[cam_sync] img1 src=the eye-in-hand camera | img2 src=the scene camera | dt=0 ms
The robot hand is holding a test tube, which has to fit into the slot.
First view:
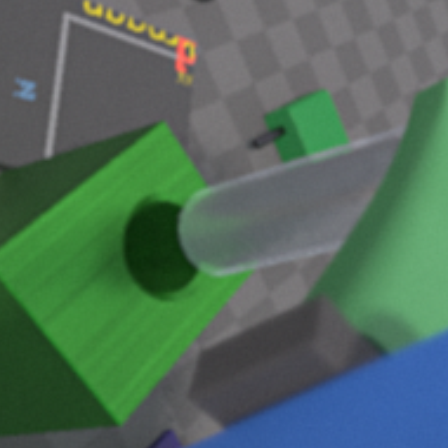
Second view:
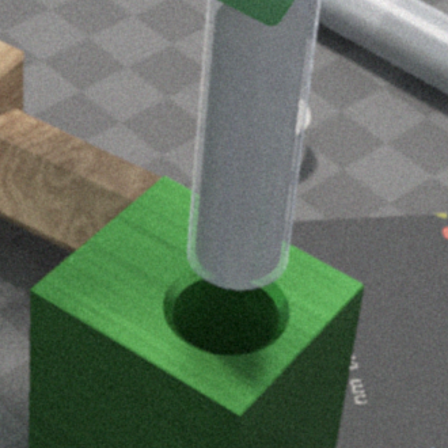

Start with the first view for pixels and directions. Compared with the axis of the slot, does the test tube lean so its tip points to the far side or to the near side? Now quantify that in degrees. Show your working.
If it were straight, the test tube would be seen about 42° from end-on
It's seen about 39° from end-on
Its rear end leans 42 - 39 = 3° to the near side, so its tip points to the far side
=> 3° to the far side
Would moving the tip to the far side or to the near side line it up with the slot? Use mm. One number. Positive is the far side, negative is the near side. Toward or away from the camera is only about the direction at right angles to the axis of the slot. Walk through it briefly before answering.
The first view: tip at [215, 231], slot at [170, 245]
The second view: tip at [237, 259], slot at [226, 308]
Let g be the gap along the axis, d the offset away from the first view's camera, and s the offset downward in the first view
s ≈ -0.8 mm
In the first view it looks 9.9 mm out along the axis: 0.64 g + 0.77 d = 9.9
In the second view it looks 10.1 mm out along the axis: 0.69 g - 0.62 d - 0.37 s = 10.1
Solving: g = 14.7 mm, d = 0.6 mm
=> -0.6
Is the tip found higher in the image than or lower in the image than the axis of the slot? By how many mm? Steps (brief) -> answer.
Tip at [215, 231], slot at [170, 245]
Gap along the axis ≈ 14.7 mm
Pushed straight in, it lands at [172, 241]
Its miss has a component of 3.5 px toward the top of the picture
Scale that way ≈ 4.18 px/mm
Offset = 3.5 / 4.18 = 0.8 mm
=> 0.8 mm higher
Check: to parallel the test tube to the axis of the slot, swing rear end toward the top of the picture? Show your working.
Tip at [215, 231]
30 mm back along its center line: [306, 206]
If it were straight, that would be at [313, 209]
The difference has a component of 4.1 px toward the top of the picture
At about 4.63 px/mm, that's 4.1 / 4.63 = 0.9 mm
Its rear end leans asin(0.9 / 30) = 2° that way, so its tip points toward the bottom of the picture
=> No
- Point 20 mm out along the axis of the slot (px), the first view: [230, 232]
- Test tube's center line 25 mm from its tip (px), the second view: [247, 162]
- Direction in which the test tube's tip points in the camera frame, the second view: [-0.09, 0.81, 0.57]
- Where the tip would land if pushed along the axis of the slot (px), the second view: [231, 309]
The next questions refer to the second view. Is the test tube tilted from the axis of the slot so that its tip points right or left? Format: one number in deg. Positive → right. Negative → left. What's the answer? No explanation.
0
